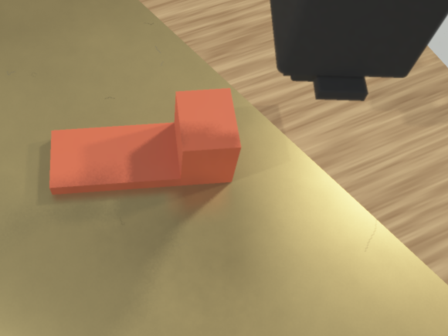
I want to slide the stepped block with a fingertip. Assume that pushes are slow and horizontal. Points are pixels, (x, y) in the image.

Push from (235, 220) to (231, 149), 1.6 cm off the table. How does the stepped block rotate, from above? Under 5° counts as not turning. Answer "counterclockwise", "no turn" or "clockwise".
counterclockwise
